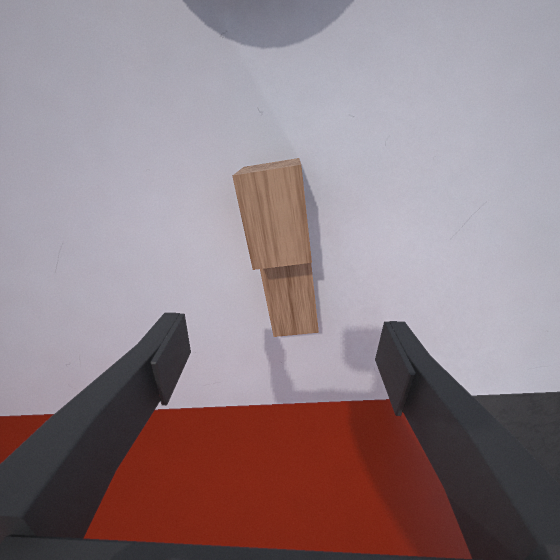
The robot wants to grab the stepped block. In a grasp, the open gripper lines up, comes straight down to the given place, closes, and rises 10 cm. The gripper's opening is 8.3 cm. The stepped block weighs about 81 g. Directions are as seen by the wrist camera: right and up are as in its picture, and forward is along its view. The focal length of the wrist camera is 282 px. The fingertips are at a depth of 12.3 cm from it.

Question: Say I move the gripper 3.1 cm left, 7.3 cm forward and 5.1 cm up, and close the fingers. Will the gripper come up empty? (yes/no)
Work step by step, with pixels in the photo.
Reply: Open fingertips: (177, 239) and (297, 243)
Their height above the table: 1.5 cm
Way in: a finger hits the stepped block at (300, 263).
Answer: yes
